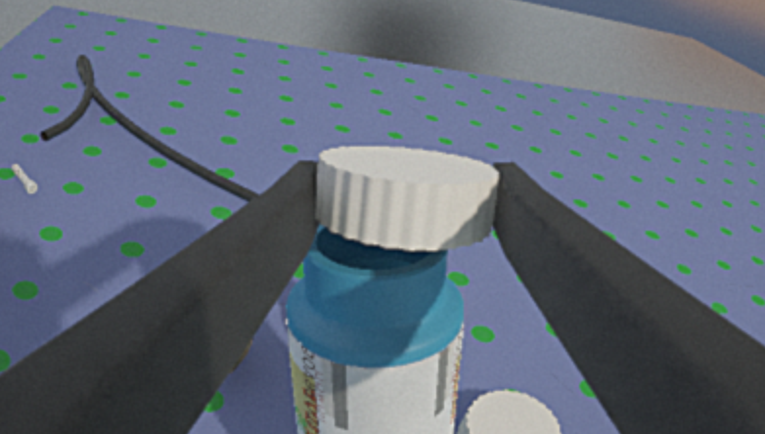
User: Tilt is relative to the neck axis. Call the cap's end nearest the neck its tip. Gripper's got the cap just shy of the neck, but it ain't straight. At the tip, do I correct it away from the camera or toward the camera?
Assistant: Away

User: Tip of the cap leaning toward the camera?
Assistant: Yes

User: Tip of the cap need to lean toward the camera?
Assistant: No

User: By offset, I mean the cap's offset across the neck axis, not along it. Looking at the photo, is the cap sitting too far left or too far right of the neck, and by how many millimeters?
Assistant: Too far right, 6 mm

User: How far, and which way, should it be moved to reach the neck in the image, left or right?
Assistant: 6 mm left

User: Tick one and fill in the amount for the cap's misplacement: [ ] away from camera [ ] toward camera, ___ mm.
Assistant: Toward camera, 3 mm

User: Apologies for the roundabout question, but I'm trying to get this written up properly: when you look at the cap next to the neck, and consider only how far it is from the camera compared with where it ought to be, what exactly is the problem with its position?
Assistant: It's too close to the camera

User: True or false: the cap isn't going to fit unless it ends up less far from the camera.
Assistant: False

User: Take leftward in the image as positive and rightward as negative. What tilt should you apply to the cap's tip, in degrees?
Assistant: -5°
